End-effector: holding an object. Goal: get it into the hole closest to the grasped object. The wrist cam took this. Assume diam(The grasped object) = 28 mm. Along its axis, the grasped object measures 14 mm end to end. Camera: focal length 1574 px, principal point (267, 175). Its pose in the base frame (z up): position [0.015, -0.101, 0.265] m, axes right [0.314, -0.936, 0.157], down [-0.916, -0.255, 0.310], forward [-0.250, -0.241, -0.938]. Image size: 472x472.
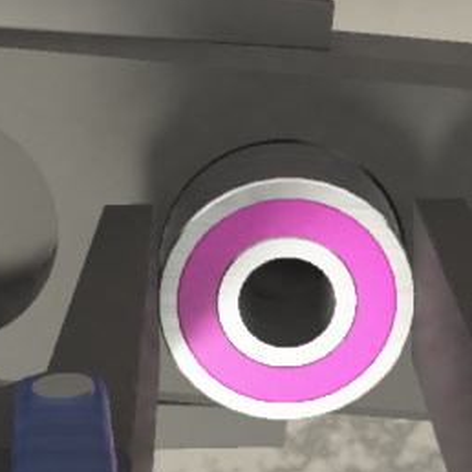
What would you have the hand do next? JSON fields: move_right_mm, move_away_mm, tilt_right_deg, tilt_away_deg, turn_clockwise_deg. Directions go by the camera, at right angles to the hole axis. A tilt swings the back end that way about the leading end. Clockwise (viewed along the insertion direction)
{"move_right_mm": 0.2, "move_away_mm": 0.0, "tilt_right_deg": 0, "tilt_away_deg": 0, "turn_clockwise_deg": 0}
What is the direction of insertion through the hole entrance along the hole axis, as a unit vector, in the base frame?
[0.02, -0.12, -0.99]
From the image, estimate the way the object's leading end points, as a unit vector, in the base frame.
[0.02, -0.12, -0.99]
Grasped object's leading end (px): (281, 259)
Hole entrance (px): (283, 258)
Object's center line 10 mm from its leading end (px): (285, 290)
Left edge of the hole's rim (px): (160, 274)
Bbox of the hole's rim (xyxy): [159, 139, 406, 371]
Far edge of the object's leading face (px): (296, 368)
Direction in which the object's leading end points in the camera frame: [-0.04, -0.30, 0.95]
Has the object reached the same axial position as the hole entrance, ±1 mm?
Yes
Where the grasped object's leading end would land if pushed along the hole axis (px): (281, 258)
